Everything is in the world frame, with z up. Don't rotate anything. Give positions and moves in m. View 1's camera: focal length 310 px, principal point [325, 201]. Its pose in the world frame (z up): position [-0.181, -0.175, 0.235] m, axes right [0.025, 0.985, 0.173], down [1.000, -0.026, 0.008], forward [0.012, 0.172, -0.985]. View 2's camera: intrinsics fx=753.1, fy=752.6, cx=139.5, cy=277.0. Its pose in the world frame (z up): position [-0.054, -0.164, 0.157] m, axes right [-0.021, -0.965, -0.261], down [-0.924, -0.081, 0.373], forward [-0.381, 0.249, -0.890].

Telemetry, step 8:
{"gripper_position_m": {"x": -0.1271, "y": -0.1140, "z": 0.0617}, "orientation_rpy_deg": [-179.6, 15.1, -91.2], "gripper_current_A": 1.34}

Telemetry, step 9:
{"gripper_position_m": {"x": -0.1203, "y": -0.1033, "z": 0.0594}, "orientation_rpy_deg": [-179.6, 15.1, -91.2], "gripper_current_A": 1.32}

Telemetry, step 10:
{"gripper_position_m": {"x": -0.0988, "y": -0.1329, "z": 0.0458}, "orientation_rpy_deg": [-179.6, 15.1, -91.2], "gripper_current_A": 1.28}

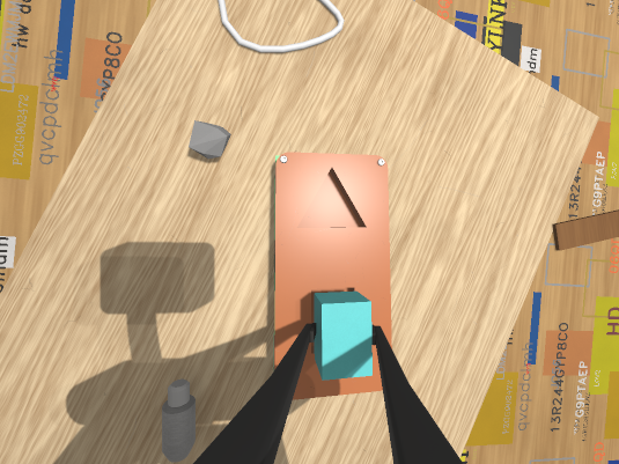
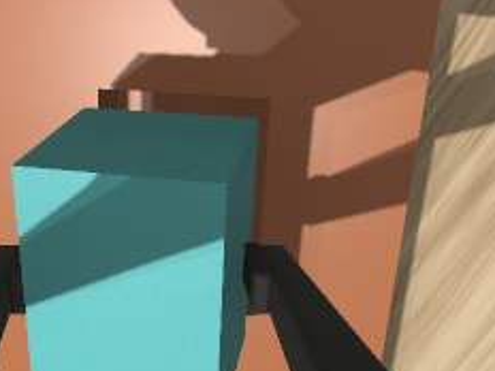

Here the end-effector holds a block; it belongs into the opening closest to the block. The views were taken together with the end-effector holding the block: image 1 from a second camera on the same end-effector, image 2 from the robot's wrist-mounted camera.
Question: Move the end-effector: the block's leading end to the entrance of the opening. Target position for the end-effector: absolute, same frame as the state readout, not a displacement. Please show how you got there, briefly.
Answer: Now at {"x": -0.0988, "y": -0.1329, "z": 0.0458}
Move by {"x": 0.0009, "y": 0.0000, "z": -0.0096}
x: -0.0988 + 0.0009 = -0.0979
y: -0.1329 + 0.0000 = -0.1329
z: 0.0458 - 0.0096 = 0.0362
Answer: {"x": -0.0979, "y": -0.1329, "z": 0.0362}

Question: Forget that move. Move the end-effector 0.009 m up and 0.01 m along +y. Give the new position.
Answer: {"x": -0.0988, "y": -0.1229, "z": 0.0548}
